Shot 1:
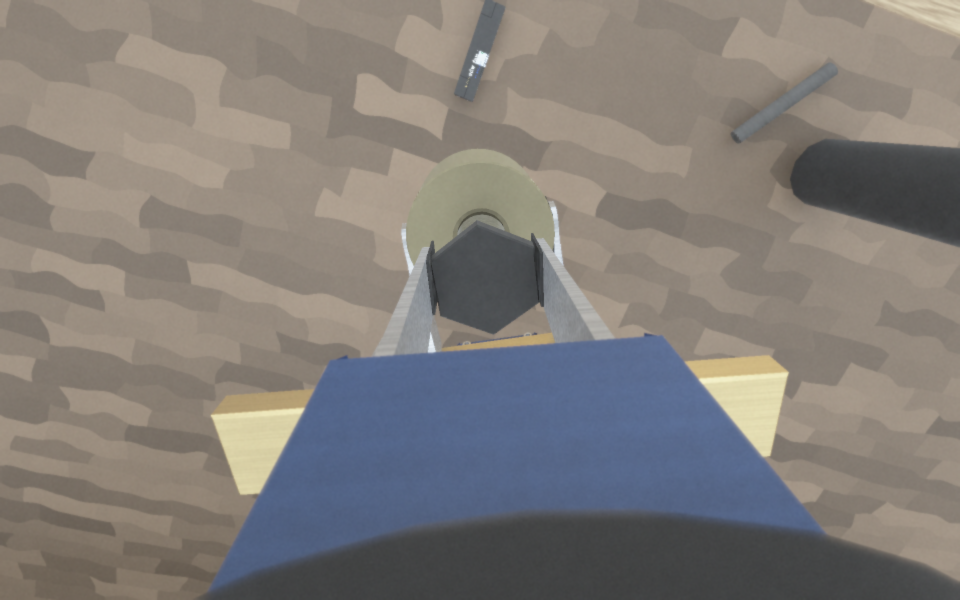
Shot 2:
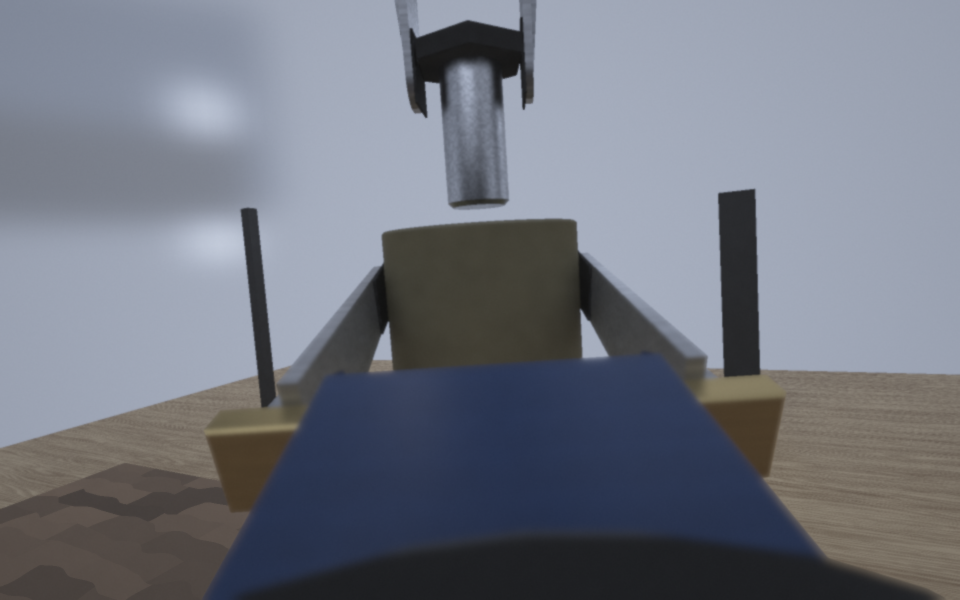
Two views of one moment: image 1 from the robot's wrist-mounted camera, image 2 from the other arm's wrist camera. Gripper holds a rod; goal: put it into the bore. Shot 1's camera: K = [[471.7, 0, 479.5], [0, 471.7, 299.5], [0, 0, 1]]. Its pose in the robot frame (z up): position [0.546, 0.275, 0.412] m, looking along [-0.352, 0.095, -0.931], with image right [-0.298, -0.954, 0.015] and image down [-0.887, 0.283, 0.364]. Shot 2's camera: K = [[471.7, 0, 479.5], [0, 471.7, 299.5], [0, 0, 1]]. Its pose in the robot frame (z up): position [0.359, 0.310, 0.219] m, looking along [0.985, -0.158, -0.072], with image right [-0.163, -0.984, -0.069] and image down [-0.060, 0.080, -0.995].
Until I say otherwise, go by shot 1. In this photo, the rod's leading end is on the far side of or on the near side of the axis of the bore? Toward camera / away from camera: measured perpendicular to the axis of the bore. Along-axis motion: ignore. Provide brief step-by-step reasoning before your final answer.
Shot 1: tip at (481, 238), bore at (481, 236)
Shot 2: tip at (478, 207), bore at (480, 227)
Let g be the gap along the axis, d the offset away from shot 1's camera, and s the offset to the right in shot 1
s ≈ 0.0 mm
In shot 1 it looks 0.6 mm out along the axis: 0.27 g + 0.96 d = 0.6
In shot 2 it looks 6.2 mm out along the axis: 1.0 g + 0.05 d = 6.2
Solving: g = 6.3 mm, d = -1.1 mm
So: near side
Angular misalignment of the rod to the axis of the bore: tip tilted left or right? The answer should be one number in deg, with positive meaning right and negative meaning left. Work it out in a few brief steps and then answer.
Tip at (481, 238)
30 mm back along its center line: (484, 264)
If it were straight, that would be at (484, 263)
The difference has a component of 0.0 px left
At about 3.11 px/mm, that's 0.0 / 3.11 = 0.0 mm
Its back end leans asin(0.0 / 30) = 0° that way
So: 0
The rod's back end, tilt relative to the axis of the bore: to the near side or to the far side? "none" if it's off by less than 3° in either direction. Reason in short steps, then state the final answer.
Tip at (481, 238)
30 mm back along its center line: (484, 264)
If it were straight, that would be at (484, 263)
The difference has a component of 0.2 px to the far side
At about 2.96 px/mm, that's 0.2 / 2.96 = 0.1 mm
Its back end leans asin(0.1 / 30) = 0° that way
So: none
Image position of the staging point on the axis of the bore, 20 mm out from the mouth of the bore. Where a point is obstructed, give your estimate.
(482, 251)
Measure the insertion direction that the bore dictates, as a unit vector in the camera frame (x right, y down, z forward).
[-0.02, -0.39, 0.92]
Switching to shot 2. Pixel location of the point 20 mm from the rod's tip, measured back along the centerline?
(474, 140)
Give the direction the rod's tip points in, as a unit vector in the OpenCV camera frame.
[0.06, 0.99, 0.11]
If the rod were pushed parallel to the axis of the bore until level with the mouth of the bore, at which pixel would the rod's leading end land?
(480, 227)
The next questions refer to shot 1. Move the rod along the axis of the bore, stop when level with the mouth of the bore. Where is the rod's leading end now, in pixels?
(481, 234)
